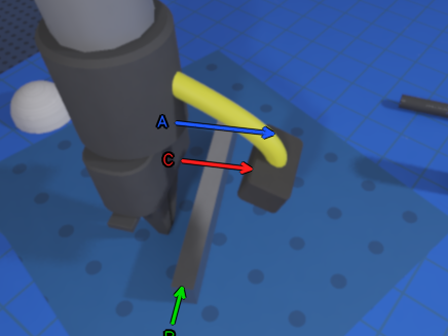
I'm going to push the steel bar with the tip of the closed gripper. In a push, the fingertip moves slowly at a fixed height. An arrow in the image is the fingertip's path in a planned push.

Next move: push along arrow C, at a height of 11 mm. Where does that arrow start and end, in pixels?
From (182, 160) to (250, 168)

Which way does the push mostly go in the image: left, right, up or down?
right

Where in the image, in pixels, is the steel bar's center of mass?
(209, 199)

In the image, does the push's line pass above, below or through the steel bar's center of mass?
Above it

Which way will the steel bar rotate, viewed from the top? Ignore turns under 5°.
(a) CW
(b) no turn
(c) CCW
a
